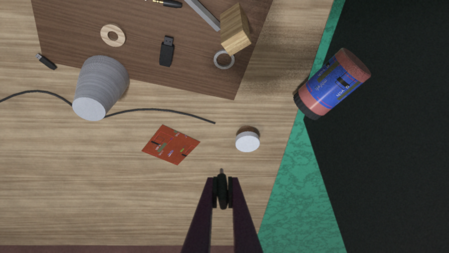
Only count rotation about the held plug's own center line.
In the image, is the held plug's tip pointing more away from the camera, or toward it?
away
